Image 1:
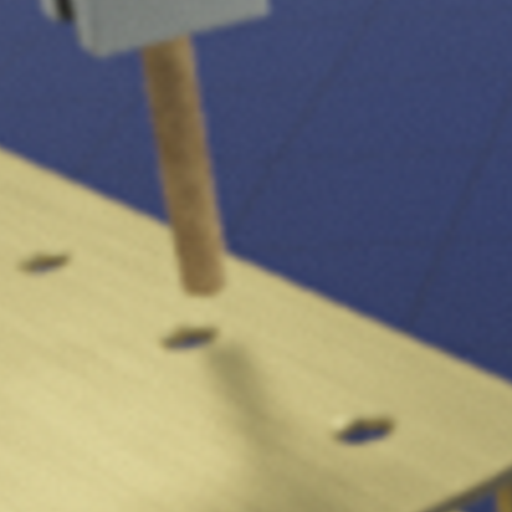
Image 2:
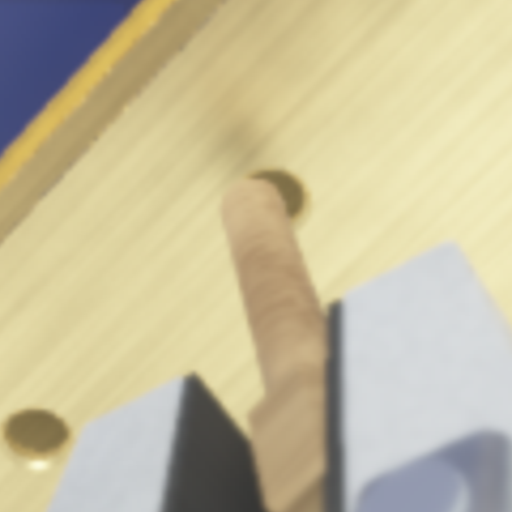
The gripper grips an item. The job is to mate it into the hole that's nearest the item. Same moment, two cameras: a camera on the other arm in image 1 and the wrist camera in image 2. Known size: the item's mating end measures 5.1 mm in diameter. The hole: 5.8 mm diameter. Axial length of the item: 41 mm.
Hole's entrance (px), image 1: [187, 336]
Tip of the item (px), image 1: [204, 284]
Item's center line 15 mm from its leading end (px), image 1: [184, 164]
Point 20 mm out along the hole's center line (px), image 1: [155, 165]
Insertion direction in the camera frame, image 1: [0.10, 0.89, 0.45]
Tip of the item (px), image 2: [251, 207]
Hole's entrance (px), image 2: [271, 204]
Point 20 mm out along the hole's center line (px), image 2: [270, 332]
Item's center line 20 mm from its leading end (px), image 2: [288, 325]
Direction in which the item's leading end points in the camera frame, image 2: [-0.19, -0.34, 0.92]
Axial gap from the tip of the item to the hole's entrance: 5.2 mm
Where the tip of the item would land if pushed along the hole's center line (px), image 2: [252, 179]
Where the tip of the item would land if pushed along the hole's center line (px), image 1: [212, 328]

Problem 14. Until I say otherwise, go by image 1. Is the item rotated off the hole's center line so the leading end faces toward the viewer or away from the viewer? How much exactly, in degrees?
8.9° away

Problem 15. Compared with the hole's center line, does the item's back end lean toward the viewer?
Yes

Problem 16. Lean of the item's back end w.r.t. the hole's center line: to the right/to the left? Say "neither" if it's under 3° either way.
neither

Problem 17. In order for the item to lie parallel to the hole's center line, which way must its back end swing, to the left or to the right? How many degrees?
0.9° left

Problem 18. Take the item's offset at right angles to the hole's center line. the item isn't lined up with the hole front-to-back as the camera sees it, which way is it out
back, away from the camera

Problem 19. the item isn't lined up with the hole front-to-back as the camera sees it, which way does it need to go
forward, toward the camera

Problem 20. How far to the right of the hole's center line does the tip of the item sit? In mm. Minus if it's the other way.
2.8

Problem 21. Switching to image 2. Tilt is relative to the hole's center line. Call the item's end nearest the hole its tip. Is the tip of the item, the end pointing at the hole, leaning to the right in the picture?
No

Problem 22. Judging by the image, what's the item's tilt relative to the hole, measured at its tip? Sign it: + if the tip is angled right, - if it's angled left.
-8.0°
